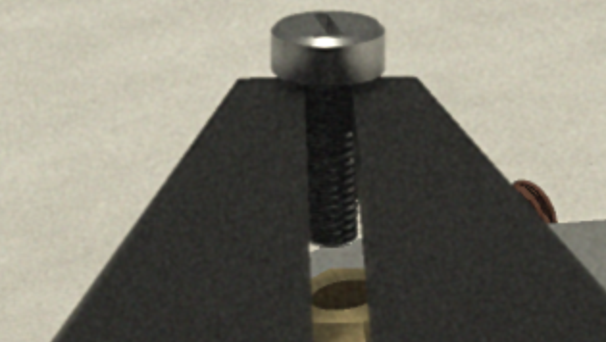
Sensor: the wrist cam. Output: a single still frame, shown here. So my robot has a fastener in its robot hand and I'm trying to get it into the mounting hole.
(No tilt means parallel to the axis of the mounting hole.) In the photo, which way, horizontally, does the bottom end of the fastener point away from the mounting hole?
Left

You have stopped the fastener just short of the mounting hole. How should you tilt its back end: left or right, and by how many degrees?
Left, 9°

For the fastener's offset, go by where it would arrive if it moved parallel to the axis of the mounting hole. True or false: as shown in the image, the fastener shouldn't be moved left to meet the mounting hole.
True

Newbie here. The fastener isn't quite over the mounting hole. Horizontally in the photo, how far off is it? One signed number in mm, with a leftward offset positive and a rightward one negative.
+1 mm
